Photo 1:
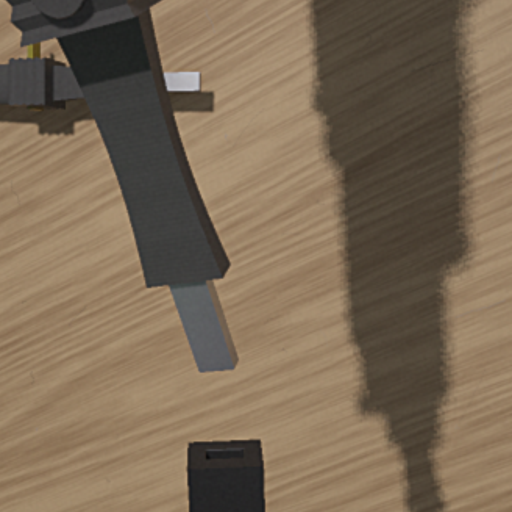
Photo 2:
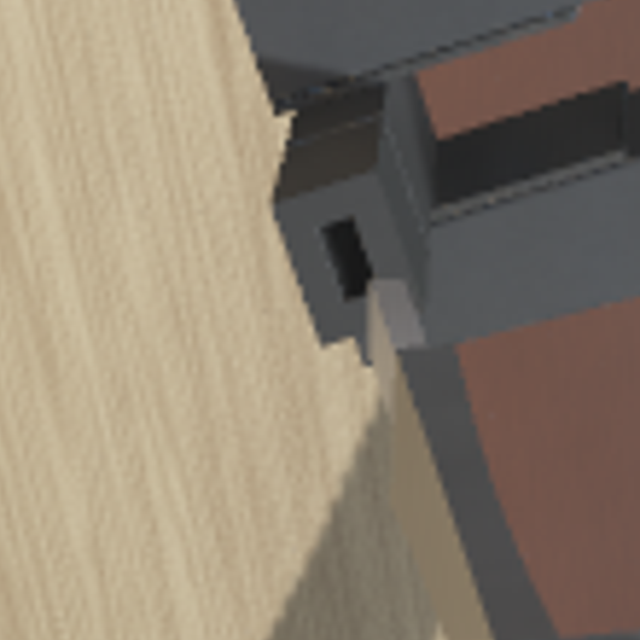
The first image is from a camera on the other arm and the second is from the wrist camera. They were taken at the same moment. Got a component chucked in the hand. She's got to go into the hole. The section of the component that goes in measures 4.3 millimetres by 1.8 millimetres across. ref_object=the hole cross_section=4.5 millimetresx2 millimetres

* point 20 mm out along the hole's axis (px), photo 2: x=330, y=373
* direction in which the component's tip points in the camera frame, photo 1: [0.28, 0.88, 0.39]
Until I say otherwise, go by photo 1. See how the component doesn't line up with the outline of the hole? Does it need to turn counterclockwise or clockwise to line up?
counterclockwise
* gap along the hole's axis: 12.2 mm
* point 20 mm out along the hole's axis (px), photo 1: x=218, y=292
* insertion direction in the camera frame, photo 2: [-0.07, -0.13, 0.99]
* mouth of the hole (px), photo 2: x=347, y=259
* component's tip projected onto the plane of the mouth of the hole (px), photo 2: x=392, y=248
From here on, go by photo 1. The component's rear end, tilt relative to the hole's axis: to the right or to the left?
left
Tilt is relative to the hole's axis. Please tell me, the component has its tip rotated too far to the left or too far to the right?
Too far to the right.
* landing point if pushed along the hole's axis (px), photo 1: x=223, y=465
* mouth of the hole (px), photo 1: x=224, y=453
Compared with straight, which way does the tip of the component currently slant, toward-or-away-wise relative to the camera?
Away from the camera
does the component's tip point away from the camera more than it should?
yes
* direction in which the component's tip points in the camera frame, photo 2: [-0.25, -0.32, 0.91]
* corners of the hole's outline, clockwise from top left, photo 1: x=205, y=450, x=243, y=448, x=244, y=457, x=205, y=458
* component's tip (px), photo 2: x=385, y=314
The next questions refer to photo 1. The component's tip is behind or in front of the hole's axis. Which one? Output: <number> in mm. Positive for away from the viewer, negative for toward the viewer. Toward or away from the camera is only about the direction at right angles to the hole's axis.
-2.6
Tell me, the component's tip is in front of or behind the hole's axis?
in front
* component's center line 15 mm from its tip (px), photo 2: x=435, y=462
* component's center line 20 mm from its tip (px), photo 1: x=163, y=202
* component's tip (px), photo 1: x=219, y=366
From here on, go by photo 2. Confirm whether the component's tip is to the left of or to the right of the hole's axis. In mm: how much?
2.4 mm right
